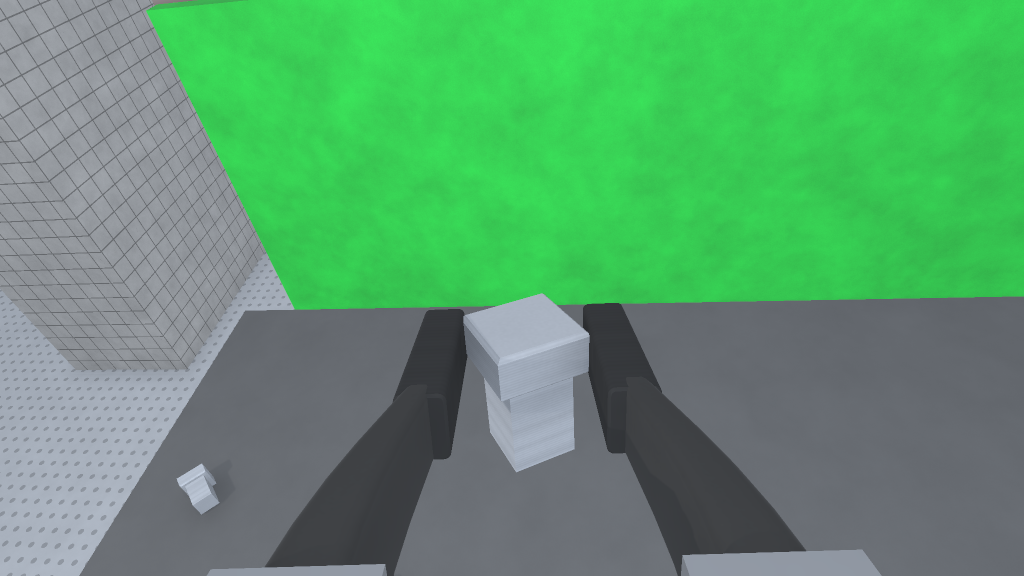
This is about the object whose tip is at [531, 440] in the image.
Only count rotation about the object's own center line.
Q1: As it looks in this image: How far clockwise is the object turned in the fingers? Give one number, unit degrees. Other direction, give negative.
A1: -25
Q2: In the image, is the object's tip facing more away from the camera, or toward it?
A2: Away
